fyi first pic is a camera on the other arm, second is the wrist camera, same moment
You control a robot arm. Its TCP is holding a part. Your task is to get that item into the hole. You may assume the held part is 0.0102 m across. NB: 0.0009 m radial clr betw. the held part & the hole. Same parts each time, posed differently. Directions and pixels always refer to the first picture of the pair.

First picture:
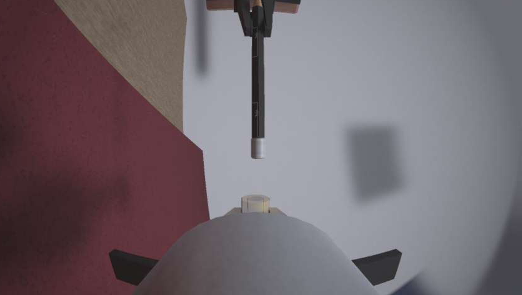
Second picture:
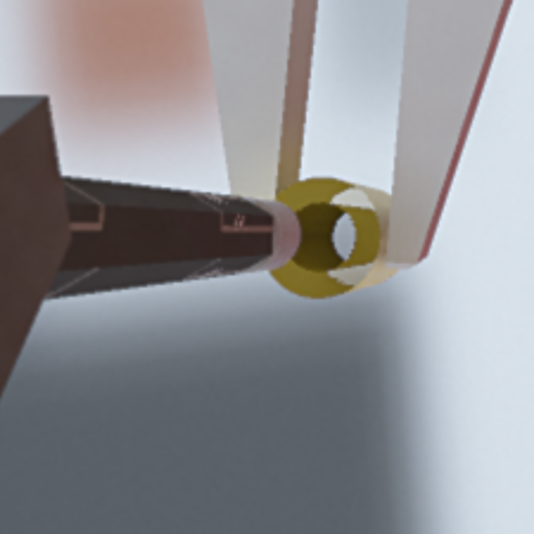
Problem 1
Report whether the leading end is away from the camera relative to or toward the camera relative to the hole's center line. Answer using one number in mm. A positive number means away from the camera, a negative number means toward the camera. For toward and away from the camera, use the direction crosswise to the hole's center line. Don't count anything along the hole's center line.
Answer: 0
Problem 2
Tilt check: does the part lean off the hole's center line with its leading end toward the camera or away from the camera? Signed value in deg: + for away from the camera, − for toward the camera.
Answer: 0
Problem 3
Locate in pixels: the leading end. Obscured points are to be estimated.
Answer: (258, 158)
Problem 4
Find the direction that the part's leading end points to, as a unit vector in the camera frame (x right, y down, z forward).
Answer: [0.00, 1.00, 0.06]

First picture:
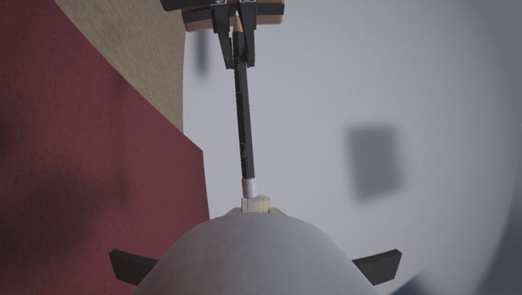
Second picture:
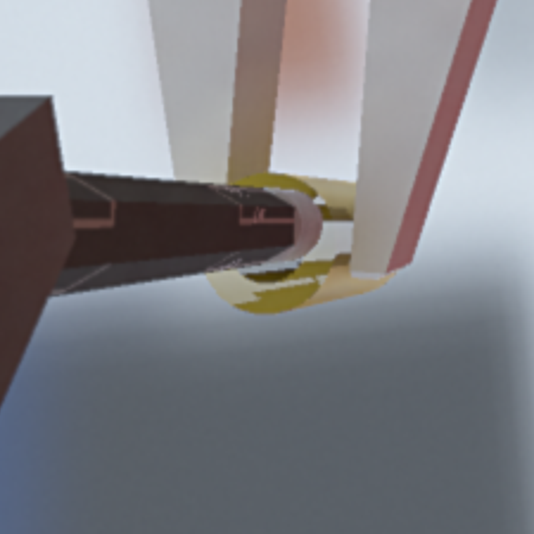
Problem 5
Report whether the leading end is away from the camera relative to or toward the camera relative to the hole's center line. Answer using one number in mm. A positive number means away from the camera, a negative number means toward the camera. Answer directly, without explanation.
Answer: -3
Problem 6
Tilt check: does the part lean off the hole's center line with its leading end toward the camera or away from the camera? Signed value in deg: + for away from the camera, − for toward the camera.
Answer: 0
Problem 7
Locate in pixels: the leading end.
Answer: (250, 197)
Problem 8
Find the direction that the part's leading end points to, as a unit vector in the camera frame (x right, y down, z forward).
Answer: [0.08, 1.00, 0.06]

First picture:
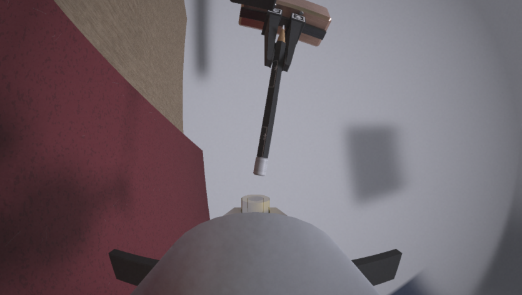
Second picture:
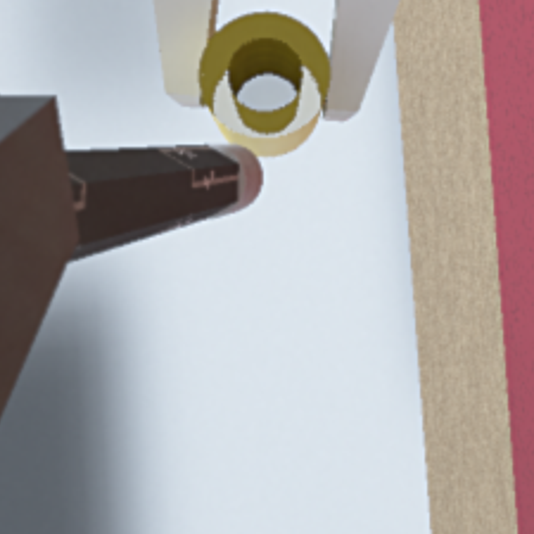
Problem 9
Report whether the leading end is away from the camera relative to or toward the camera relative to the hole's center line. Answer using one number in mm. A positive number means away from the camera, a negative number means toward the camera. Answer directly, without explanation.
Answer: 18
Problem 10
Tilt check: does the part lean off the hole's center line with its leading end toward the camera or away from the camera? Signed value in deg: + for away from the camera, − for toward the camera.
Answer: -6
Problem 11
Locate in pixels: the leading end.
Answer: (259, 175)
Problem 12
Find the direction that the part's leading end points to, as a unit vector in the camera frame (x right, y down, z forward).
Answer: [-0.17, 0.98, -0.05]

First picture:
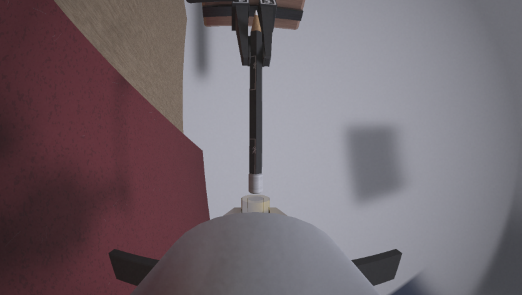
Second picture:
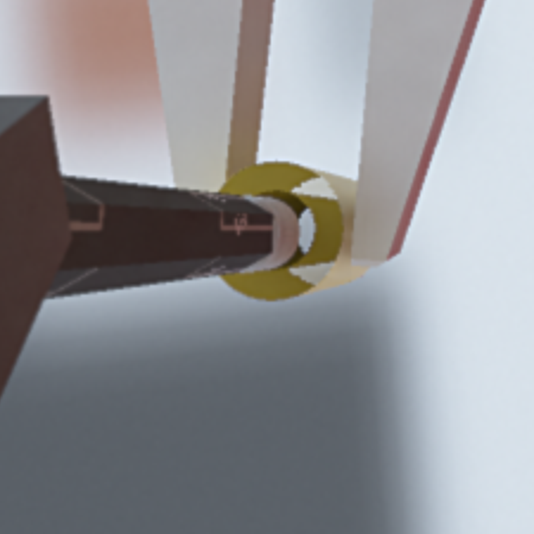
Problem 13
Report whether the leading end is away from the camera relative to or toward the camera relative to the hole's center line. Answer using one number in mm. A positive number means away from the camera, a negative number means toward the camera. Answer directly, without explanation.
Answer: 0
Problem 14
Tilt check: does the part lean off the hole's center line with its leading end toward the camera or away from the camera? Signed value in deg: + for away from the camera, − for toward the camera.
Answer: 0
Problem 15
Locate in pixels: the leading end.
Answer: (255, 192)
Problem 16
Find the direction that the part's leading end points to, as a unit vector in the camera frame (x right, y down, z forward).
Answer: [0.00, 1.00, 0.06]

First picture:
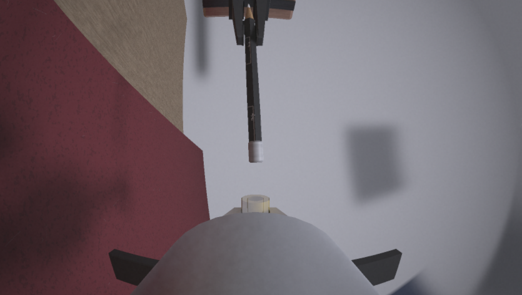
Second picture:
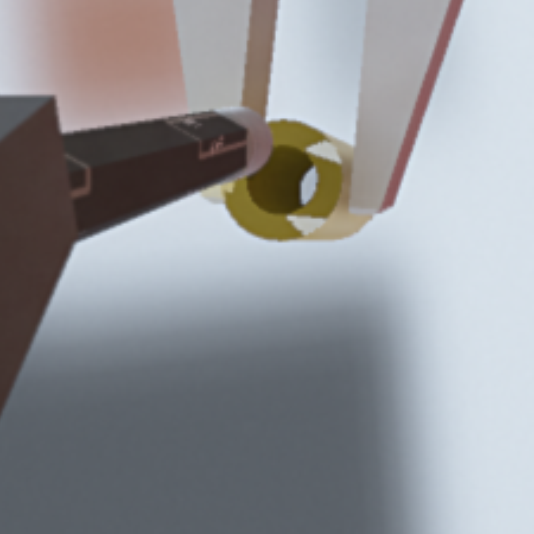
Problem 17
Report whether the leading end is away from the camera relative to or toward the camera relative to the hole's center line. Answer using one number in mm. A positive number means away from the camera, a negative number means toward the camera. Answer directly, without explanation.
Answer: -4
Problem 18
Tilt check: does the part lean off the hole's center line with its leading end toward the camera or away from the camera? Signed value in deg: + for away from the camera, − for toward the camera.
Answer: -8
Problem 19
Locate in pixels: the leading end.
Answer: (256, 162)
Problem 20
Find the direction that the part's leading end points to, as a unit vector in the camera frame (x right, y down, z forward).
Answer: [0.05, 0.99, -0.09]
